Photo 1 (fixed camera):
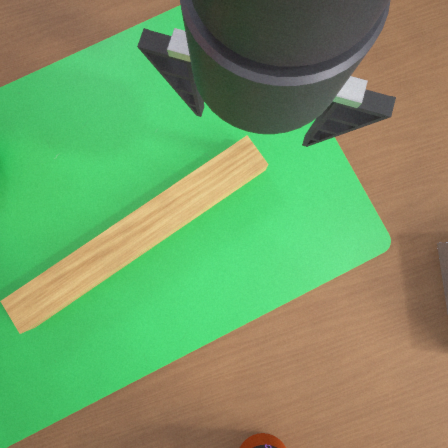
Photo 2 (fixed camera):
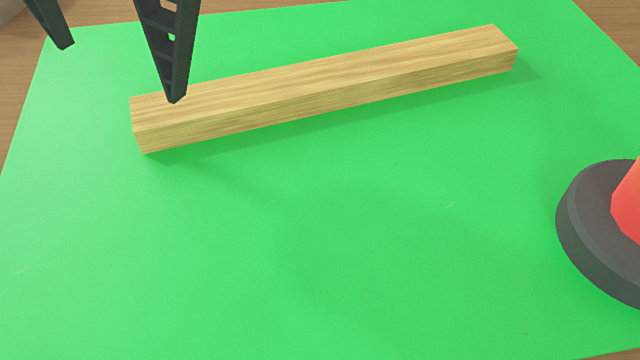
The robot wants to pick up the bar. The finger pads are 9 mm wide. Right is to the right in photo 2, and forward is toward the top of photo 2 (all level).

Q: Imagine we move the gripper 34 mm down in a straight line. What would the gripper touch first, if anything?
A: Nothing
